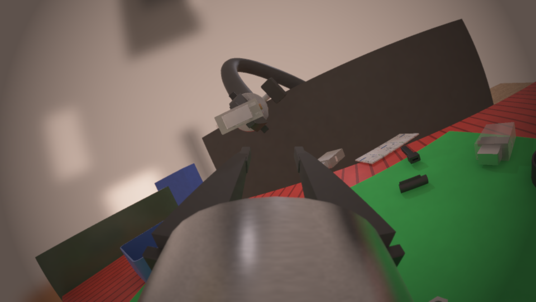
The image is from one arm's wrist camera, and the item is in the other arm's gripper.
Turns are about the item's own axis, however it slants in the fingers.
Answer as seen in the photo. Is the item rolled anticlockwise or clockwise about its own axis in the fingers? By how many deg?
19 deg clockwise
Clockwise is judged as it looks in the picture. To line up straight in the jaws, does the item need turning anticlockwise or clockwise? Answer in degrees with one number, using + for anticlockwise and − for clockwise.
19
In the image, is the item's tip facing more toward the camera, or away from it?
Toward
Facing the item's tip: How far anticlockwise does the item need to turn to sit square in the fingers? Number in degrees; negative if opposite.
19
